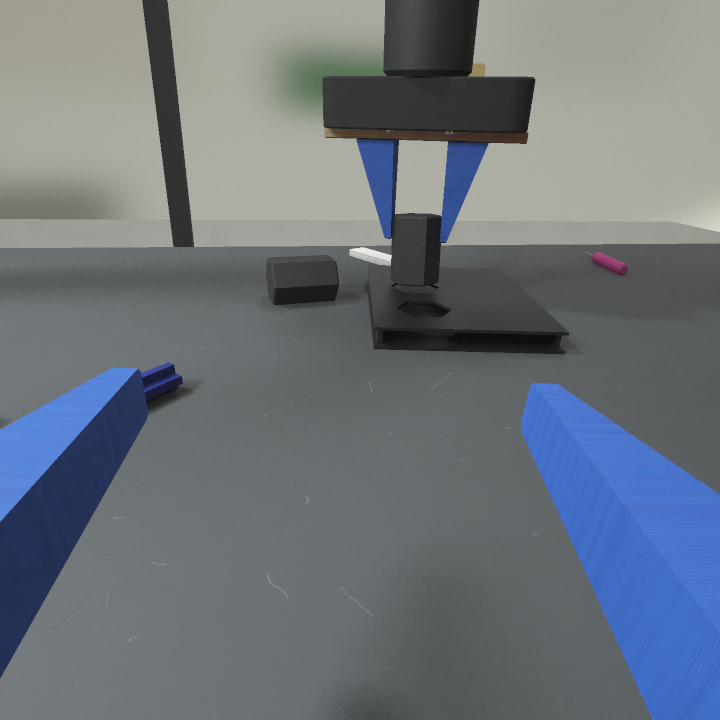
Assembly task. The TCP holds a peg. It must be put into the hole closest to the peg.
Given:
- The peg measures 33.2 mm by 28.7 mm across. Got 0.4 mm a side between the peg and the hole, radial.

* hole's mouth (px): [414, 286]
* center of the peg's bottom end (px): [414, 282]
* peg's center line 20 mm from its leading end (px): [415, 252]
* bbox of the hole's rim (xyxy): [391, 280, 438, 293]
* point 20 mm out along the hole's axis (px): [417, 257]
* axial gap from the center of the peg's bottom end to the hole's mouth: 3 mm
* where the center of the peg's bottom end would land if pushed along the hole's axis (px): [413, 286]
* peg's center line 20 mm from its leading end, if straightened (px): [416, 253]
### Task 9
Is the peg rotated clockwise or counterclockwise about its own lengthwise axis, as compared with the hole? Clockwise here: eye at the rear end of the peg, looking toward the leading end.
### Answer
clockwise
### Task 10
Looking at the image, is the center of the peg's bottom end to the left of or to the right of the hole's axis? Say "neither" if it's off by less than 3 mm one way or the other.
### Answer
neither
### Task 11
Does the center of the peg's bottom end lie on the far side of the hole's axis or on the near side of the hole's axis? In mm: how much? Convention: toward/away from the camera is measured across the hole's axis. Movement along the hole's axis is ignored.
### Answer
Unclear from this view: probably between 4 mm to the near side and 7 mm to the far side. I'd look again from closer, or from another side.
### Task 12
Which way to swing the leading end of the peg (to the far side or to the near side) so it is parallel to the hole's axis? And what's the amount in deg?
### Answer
far side, 4 degrees
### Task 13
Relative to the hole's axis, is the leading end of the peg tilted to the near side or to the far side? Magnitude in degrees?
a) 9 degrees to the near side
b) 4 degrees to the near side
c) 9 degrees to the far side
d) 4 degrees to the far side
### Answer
b
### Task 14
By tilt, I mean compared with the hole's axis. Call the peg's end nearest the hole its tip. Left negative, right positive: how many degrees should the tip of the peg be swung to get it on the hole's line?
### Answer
-2°
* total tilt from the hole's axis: 4 degrees
